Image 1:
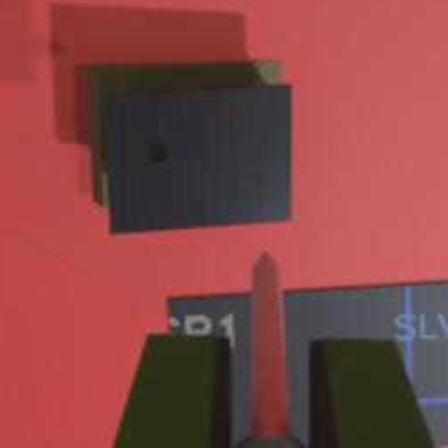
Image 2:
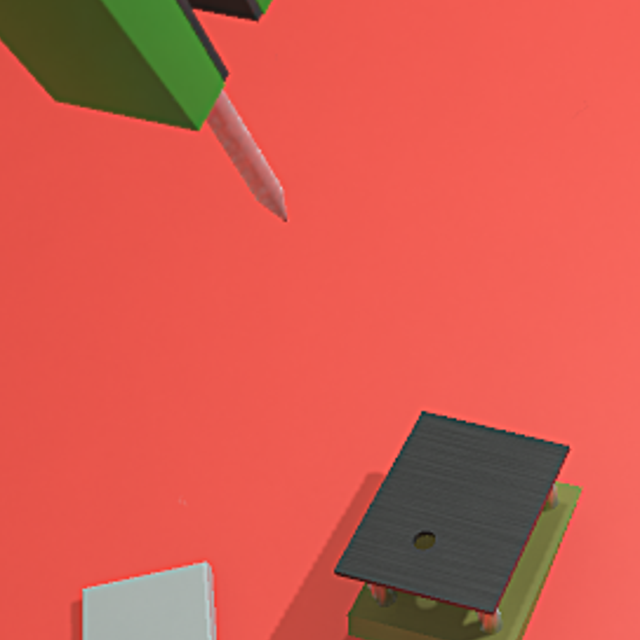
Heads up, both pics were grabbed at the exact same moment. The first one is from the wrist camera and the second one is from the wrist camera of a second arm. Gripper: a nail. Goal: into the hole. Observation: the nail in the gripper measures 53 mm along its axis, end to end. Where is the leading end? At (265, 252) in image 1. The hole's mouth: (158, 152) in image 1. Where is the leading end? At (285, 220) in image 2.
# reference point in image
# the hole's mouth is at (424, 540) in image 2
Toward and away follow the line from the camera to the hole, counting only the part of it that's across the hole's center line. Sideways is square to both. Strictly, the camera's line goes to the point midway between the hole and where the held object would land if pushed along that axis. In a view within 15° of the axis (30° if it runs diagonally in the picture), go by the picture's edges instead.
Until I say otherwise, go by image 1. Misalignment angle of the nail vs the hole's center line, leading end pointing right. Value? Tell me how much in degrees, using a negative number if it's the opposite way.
10

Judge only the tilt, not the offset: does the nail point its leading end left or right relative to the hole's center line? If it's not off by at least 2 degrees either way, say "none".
Right

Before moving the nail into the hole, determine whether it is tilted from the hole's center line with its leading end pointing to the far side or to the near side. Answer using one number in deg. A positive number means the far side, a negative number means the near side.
3

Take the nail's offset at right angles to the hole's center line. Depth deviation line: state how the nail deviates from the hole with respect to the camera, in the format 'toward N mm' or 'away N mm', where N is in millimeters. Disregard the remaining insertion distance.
toward 10 mm

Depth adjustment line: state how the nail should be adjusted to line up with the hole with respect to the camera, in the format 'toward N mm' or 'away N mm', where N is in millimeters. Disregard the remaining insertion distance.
away 10 mm

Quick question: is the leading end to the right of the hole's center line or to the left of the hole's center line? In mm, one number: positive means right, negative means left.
15
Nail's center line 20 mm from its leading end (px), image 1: (267, 318)
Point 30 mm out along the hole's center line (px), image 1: (170, 203)
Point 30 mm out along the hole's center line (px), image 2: (393, 459)
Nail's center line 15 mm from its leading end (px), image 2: (249, 161)
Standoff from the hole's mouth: 79 mm
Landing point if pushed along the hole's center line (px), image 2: (391, 487)
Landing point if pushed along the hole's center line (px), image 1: (202, 100)
